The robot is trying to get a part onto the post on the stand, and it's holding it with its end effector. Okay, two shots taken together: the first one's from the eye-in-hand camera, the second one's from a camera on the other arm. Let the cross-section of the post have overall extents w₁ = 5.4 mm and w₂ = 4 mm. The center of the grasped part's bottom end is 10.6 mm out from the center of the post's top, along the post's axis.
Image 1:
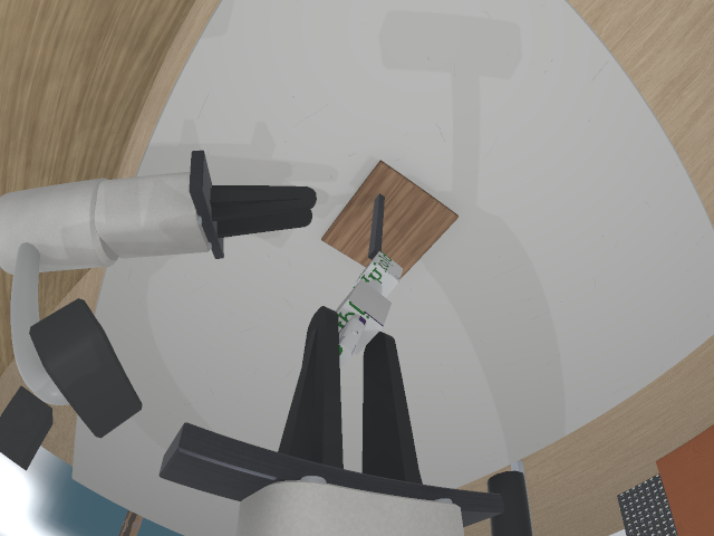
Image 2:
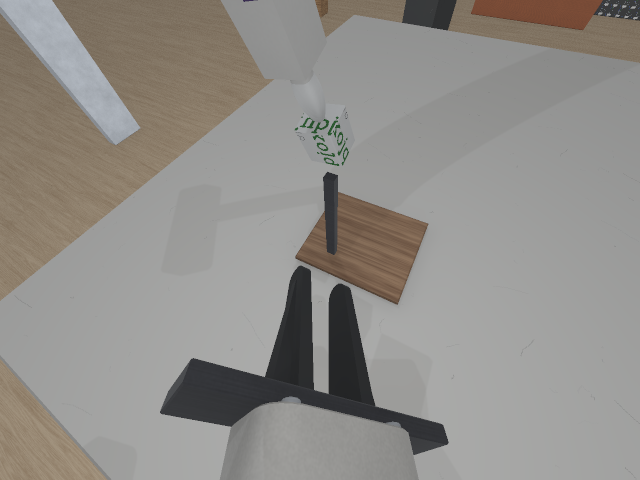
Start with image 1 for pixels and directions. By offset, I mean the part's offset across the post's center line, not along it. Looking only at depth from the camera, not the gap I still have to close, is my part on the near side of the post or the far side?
It's on the far side.
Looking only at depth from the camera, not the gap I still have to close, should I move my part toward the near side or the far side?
Toward the near side.
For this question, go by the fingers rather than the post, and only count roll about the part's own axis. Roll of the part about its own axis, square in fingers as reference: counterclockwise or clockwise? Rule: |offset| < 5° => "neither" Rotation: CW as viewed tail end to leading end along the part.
neither
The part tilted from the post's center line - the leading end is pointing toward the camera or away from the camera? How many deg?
17° away
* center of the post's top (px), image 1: [374, 255]
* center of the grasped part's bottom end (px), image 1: [382, 271]
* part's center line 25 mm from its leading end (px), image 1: [372, 291]
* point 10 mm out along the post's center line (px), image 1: [373, 267]
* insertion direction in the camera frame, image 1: [0.10, -0.57, 0.81]
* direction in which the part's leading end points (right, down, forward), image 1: [0.23, -0.30, 0.92]
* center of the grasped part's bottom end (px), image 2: [332, 150]
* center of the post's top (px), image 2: [330, 176]
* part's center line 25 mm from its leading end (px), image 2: [312, 100]
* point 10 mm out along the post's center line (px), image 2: [330, 158]
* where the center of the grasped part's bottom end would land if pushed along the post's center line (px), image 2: [332, 169]
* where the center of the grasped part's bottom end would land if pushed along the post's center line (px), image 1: [382, 258]
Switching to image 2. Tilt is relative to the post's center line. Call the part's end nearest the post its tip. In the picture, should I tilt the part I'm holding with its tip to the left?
Yes
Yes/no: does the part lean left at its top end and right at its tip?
yes
